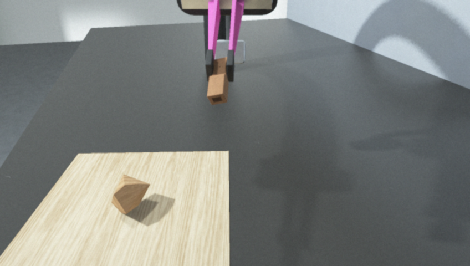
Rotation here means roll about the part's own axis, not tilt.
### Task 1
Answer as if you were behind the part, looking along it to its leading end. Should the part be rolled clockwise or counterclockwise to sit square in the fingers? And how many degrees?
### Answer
counterclockwise, 15.6 deg
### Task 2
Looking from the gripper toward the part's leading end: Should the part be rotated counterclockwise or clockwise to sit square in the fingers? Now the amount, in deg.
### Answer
counterclockwise, 15.6 deg
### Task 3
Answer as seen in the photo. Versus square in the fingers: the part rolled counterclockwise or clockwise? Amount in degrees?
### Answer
counterclockwise, 15.6 deg
